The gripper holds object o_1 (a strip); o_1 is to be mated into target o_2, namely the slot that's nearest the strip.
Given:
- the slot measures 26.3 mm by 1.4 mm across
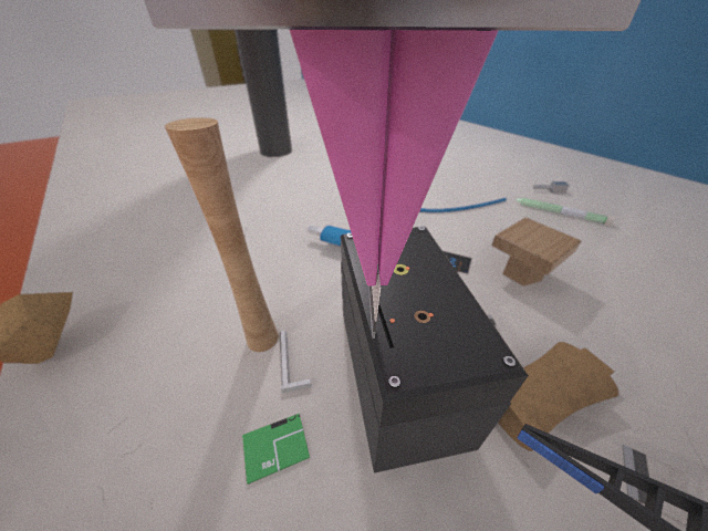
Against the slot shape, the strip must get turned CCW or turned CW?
CCW
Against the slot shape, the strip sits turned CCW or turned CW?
CW
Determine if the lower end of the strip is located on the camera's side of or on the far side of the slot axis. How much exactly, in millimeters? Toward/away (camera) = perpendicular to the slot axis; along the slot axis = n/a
Camera's side, 2.2 mm
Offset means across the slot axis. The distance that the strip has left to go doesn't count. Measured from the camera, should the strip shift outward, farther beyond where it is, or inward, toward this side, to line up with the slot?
Outward
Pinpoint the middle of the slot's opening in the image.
(383, 322)
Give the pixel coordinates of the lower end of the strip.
(371, 312)
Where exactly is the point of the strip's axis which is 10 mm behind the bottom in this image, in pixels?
(373, 295)
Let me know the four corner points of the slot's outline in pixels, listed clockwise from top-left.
(375, 300), (378, 300), (393, 347), (390, 347)
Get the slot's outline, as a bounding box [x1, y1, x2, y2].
[375, 300, 393, 347]
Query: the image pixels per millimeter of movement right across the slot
2.3
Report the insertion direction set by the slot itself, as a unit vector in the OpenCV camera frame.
[0.00, 0.77, 0.64]
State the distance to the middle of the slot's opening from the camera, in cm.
13.0 cm
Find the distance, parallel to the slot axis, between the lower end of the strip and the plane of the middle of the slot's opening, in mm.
7.9 mm
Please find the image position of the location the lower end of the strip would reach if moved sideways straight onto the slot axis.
(384, 309)
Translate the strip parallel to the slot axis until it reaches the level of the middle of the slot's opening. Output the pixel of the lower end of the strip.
(370, 325)
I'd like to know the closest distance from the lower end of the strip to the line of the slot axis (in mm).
5.9 mm
